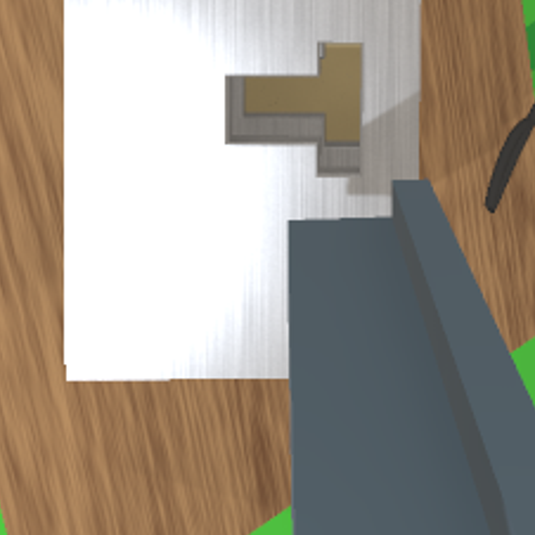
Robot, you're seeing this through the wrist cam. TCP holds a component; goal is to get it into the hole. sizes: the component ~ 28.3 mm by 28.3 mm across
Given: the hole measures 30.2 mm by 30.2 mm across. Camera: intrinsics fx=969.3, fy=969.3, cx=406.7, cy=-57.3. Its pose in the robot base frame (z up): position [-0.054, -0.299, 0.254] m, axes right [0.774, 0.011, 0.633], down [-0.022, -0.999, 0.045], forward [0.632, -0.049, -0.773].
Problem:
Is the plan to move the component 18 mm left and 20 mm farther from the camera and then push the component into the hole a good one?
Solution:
Not yet. That move goes the wrong way. Tilt the component's tail end 5.6 degrees left, pivoting on its leading end. Move the component 18 mm left and 20 mm closer to the camera. Then push it straight in.
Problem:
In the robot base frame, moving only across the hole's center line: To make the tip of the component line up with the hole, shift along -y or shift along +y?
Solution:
+y
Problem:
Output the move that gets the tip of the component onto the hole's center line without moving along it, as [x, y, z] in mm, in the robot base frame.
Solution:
[-12.0, 22.2, -9.1]
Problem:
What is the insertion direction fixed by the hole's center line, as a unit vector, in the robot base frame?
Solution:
[0.60, 0.00, -0.80]
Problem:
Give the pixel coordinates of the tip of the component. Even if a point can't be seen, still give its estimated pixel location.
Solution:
(357, 247)
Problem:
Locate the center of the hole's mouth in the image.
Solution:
(294, 110)
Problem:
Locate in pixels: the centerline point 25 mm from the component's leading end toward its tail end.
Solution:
(369, 302)
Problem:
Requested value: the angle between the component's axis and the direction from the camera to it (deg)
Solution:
22.7
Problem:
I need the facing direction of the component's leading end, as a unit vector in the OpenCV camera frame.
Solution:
[-0.13, -0.08, 0.99]
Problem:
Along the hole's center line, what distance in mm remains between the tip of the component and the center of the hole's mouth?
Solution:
Hard to tell from nearly end-on: roughly 7 to 31 mm. A look from the side would help.
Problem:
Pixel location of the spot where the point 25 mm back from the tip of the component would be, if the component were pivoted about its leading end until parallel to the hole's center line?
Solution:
(355, 298)
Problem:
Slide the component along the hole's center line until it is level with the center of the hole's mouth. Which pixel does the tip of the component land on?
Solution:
(359, 205)
